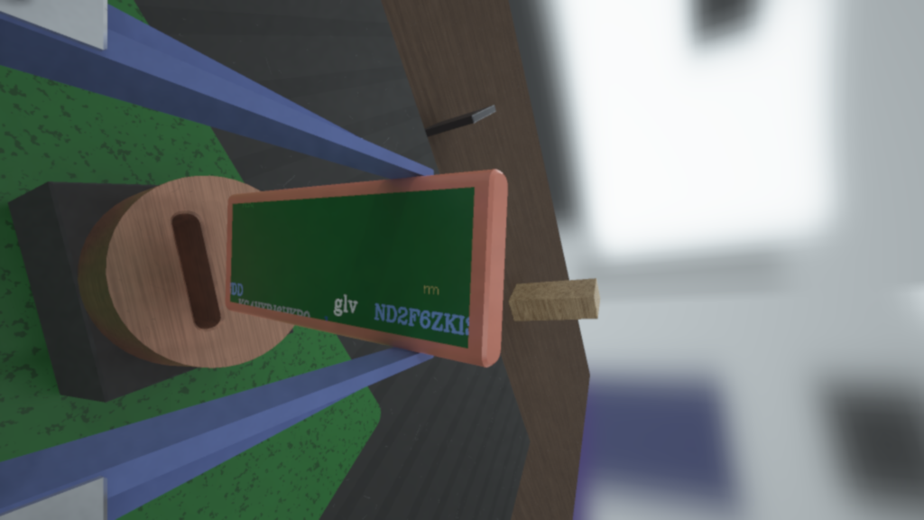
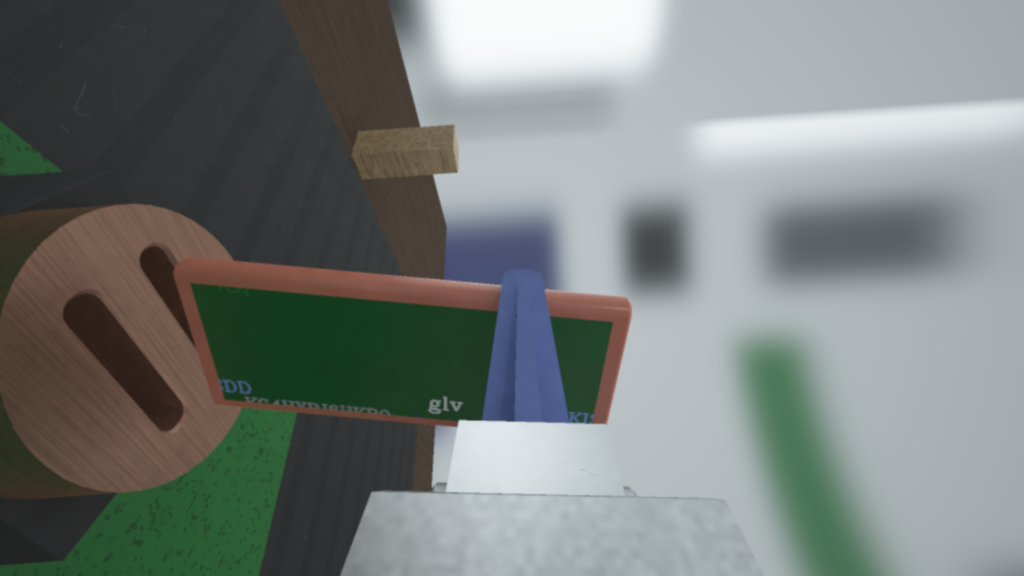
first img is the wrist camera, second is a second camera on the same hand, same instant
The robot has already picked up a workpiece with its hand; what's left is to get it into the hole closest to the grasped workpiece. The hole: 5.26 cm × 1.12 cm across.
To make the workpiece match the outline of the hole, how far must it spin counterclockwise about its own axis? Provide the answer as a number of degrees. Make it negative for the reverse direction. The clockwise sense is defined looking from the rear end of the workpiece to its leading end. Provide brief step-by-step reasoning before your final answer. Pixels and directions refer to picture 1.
Across its leading end, its midline runs from (235, 308) to (238, 196)
Matched to the hole, that would run from (244, 306) to (229, 196)
So it's rolled about 9° clockwise
=> +9
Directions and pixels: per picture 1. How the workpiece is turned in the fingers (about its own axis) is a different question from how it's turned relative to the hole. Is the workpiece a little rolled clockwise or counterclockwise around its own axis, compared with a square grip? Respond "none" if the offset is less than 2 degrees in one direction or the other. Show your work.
Across its leading end, its midline runs from (235, 308) to (238, 196)
Square in the fingers, that would run from (235, 308) to (238, 196)
So it's rolled about 0°
=> none
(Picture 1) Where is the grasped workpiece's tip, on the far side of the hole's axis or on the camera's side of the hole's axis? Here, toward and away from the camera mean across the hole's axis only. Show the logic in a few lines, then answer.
Picture 1: leading end at (237, 252), hole at (198, 271)
Picture 2: leading end at (204, 335), hole at (135, 368)
Let g be the gap along the axis, d the offset away from picture 1's camera, and s the offset downward in picture 1
s ≈ -5.3 mm
In picture 1 it looks 14.9 mm out along the axis: 0.46 g + 0.89 d + 0.03 s = 14.9
In picture 2 it looks 15.3 mm out along the axis: 0.73 g + 0.5 d + 0.46 s = 15.3
Solving: g = 19.7 mm, d = 6.8 mm
=> Far side
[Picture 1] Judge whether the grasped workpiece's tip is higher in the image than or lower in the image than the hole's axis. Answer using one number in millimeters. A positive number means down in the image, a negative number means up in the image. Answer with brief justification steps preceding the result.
Leading end at (237, 252), hole at (198, 271)
Gap along the axis ≈ 19.7 mm
Pushed straight in, it lands at (211, 257)
Its miss has a component of 11.8 px up in the image
Scale that way ≈ 2.21 px/mm
Offset = 11.8 / 2.21 = 5.3 mm
=> -5.3
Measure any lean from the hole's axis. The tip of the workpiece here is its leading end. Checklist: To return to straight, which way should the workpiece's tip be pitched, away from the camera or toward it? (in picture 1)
The tip should be pitched 6° toward the camera.
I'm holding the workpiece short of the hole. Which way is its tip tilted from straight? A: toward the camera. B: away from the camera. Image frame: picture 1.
B
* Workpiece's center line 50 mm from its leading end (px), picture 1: (308, 257)
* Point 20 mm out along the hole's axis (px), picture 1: (225, 267)
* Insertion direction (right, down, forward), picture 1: [-0.89, 0.10, 0.45]
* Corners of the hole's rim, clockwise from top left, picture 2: (59, 310), (94, 286), (191, 409), (170, 437)
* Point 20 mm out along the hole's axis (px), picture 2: (201, 363)
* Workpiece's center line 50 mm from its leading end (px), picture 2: (364, 350)
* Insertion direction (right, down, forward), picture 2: [-1.00, 0.07, 0.00]
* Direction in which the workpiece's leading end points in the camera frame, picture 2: [-1.00, -0.09, 0.00]
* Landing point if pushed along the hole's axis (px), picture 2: (140, 340)
